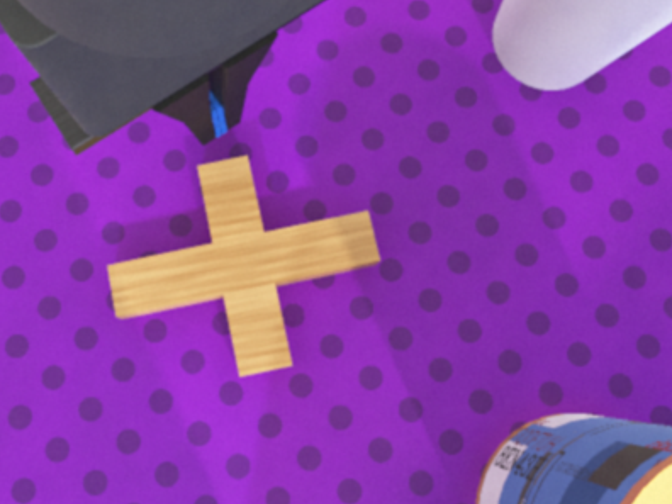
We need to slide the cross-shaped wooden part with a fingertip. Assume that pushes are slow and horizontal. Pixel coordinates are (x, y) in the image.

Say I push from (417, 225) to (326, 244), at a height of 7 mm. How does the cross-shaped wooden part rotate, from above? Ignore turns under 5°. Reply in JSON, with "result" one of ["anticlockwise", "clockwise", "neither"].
{"result": "neither"}

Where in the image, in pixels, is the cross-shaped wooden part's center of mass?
(244, 265)

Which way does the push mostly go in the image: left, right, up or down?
left
